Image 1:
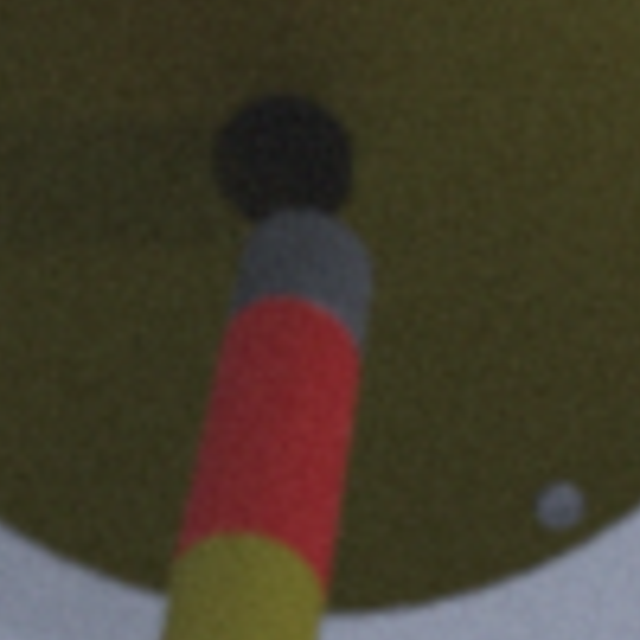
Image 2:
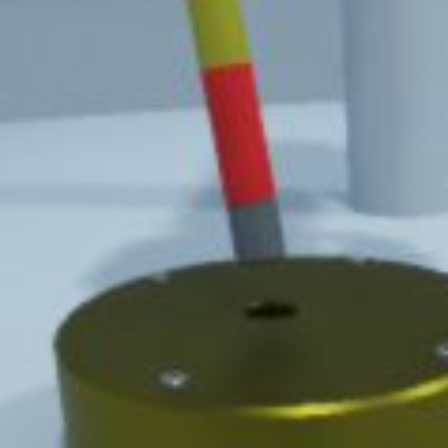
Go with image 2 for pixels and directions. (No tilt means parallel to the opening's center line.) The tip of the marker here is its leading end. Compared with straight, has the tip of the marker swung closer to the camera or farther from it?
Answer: closer
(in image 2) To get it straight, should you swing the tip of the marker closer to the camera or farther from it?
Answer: farther
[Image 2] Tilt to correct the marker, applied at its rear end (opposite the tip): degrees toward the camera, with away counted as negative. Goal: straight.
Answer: 7°
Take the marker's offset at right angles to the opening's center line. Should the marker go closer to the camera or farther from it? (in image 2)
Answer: Farther
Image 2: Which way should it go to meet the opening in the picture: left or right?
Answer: Right
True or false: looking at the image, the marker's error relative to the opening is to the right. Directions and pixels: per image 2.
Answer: False
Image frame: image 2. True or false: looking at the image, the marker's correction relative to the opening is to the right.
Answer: True
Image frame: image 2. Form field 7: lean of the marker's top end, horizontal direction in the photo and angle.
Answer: Left, 7°
